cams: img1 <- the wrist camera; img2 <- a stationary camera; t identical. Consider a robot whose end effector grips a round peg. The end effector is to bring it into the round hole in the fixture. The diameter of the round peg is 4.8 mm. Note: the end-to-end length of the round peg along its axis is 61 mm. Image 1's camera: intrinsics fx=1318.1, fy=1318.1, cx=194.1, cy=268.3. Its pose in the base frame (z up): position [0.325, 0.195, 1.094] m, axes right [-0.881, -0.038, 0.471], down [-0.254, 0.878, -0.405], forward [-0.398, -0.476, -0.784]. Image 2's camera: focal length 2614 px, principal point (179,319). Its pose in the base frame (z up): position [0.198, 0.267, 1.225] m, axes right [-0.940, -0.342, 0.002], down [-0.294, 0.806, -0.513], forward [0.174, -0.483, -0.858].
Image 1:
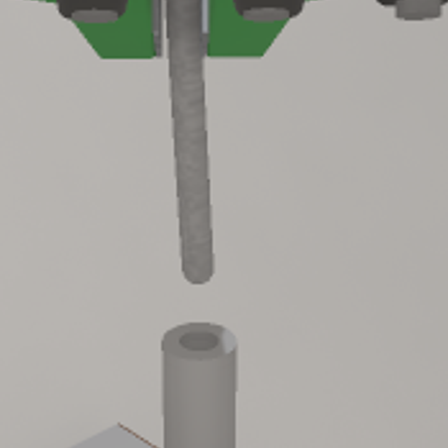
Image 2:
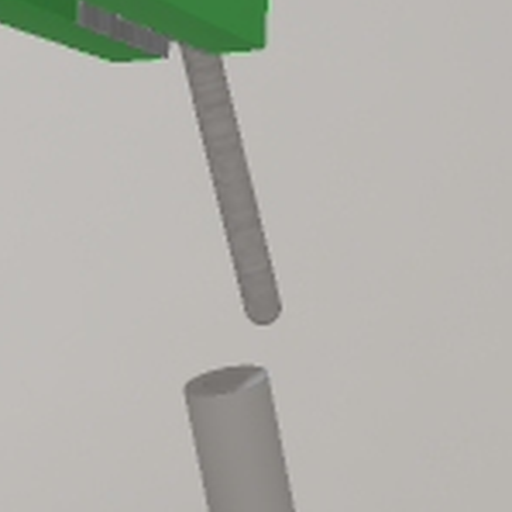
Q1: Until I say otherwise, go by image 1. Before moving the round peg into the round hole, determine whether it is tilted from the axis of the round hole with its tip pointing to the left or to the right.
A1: right
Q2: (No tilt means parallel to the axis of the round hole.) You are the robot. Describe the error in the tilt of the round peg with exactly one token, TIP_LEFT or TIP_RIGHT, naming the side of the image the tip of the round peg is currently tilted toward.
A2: TIP_RIGHT
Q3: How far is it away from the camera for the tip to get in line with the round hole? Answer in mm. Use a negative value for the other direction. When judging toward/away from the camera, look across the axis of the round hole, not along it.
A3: -12.1
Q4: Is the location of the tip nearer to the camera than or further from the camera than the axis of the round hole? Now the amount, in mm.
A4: further, 12.1 mm
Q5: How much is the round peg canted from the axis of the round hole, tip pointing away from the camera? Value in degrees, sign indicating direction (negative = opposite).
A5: 1
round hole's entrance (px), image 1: (199,340)
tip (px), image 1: (198,282)
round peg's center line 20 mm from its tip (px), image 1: (191,159)
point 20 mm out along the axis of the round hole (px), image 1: (198,214)
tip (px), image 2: (267,324)
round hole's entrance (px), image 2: (225,380)
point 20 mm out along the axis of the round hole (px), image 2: (194,226)
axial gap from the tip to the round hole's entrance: 3.1 mm
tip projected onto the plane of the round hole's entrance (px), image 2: (271,347)
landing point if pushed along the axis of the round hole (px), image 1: (198,300)
